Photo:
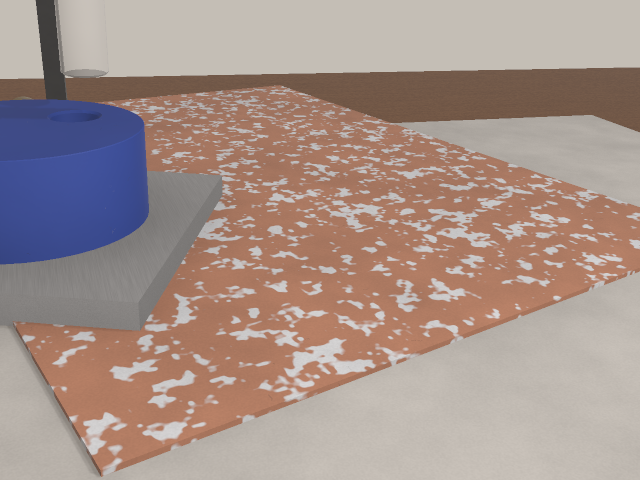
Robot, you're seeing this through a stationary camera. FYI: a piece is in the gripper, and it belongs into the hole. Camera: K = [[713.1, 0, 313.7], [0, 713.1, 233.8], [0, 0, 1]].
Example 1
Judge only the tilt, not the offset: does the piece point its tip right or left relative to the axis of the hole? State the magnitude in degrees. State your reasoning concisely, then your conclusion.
Tip at [85, 73]
30 mm back along its center line: [80, 6]
If it were straight, that would be at [79, 5]
The difference has a component of 0.6 px right
At about 2.35 px/mm, that's 0.6 / 2.35 = 0.3 mm
Its tail end leans asin(0.3 / 30) = 1° that way, so its tip points left
=> 1 degree left
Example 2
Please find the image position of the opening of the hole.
[74, 115]
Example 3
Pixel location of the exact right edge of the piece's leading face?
[106, 73]
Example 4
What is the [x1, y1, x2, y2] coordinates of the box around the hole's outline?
[49, 110, 99, 121]
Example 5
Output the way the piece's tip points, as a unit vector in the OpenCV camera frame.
[-0.05, 0.91, 0.41]
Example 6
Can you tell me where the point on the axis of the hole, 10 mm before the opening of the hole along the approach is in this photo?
[72, 94]
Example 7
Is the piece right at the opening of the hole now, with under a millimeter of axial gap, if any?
no
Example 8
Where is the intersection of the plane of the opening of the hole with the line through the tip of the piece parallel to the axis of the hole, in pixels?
[88, 114]
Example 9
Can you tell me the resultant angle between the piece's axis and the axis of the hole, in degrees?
2
